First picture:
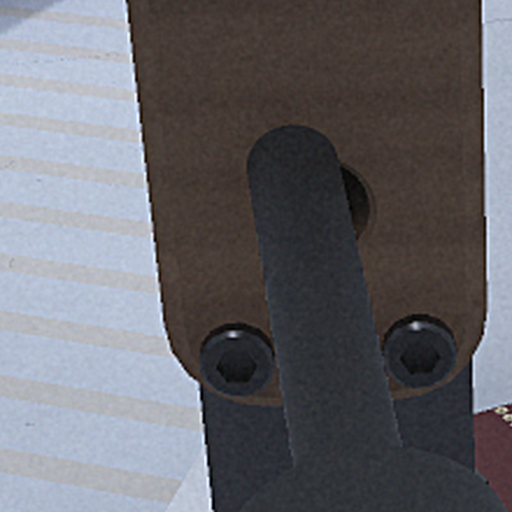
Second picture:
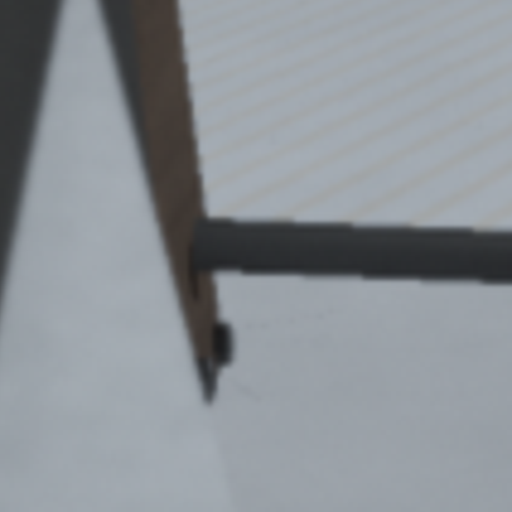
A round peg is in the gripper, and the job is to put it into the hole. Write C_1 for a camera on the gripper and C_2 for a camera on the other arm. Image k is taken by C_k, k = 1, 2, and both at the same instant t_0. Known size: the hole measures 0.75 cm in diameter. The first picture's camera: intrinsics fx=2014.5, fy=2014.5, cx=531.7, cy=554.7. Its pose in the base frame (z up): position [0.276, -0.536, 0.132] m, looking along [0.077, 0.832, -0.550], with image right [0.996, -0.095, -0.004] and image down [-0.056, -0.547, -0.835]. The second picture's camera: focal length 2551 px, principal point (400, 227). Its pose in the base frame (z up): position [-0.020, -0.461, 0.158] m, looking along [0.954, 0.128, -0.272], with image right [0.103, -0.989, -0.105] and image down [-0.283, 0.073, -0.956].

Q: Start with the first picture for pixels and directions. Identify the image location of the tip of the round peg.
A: (292, 165)

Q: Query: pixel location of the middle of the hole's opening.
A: (319, 211)

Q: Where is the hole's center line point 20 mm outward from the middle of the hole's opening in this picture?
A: (321, 334)

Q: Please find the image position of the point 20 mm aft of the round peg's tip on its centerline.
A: (322, 322)

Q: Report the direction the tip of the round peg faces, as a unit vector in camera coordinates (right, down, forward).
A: [-0.18, -0.65, 0.73]

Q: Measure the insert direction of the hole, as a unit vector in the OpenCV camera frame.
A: [-0.09, -0.55, 0.83]

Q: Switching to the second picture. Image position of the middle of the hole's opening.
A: (195, 272)

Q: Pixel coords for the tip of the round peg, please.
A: (195, 244)

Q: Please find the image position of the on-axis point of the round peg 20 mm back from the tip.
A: (360, 251)

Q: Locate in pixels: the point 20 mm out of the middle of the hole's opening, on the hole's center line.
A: (357, 260)

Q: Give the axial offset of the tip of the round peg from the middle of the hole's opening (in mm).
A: 0.7 mm

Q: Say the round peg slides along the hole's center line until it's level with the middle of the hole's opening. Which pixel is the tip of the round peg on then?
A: (189, 245)

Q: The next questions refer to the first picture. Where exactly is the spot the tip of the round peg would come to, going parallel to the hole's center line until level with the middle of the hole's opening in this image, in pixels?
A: (292, 161)

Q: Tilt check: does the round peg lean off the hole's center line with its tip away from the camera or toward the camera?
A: Toward

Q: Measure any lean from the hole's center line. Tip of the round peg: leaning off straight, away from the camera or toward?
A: Toward

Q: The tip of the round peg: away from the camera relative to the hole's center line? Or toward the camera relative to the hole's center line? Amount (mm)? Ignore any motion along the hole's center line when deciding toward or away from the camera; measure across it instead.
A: Toward, 3.9 mm

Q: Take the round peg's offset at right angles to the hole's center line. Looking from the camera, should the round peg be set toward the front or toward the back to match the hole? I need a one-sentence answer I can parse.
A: It should be set toward the back.

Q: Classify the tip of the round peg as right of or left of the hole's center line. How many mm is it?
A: Left, 1.9 mm

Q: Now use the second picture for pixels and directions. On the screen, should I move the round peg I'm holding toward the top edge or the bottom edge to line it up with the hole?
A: bottom

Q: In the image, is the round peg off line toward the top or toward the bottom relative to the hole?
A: Toward the top

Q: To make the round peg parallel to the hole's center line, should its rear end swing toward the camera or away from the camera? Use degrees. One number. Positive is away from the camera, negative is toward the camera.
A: -7

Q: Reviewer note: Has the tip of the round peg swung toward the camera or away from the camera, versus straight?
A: The tip has swung 7° toward the camera.

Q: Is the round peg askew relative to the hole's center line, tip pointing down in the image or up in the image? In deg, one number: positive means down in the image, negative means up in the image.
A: -6

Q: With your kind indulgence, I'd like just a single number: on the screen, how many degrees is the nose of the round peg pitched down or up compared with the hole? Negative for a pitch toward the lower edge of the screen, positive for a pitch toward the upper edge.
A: +6°
